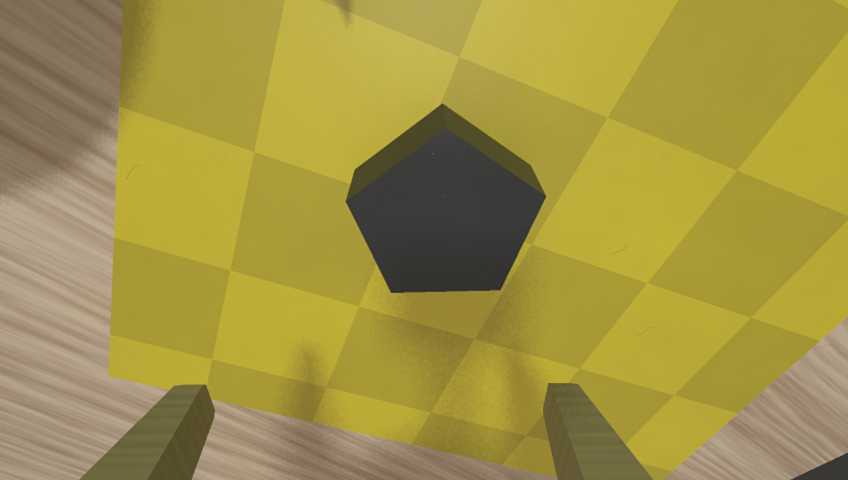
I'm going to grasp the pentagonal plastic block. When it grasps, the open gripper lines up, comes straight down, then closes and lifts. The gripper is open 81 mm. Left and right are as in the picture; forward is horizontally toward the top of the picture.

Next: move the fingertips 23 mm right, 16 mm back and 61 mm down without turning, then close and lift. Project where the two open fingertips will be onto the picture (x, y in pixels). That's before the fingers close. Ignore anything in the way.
(344, 290) and (564, 290)

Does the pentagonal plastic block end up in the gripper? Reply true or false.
false

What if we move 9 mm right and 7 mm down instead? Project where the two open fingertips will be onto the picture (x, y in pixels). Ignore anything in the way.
(258, 373) and (575, 371)

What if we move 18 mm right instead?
(286, 396) and (620, 395)
